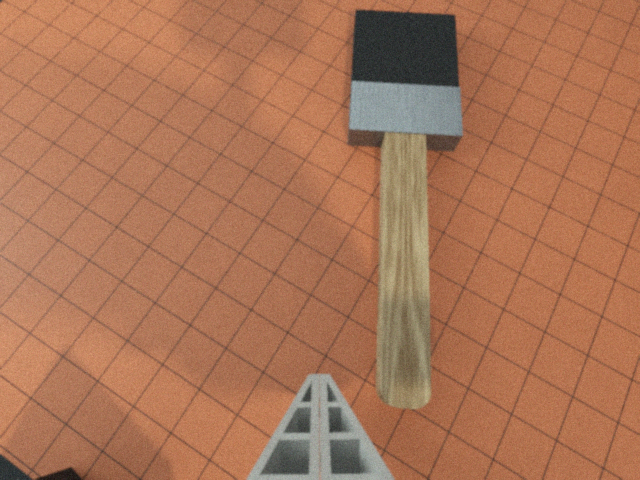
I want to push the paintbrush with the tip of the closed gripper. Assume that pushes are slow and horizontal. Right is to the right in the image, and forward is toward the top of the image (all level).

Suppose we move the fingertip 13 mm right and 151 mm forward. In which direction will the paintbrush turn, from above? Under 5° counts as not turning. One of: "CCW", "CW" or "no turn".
no turn

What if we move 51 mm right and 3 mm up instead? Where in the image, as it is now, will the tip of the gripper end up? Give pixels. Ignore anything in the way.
(462, 391)
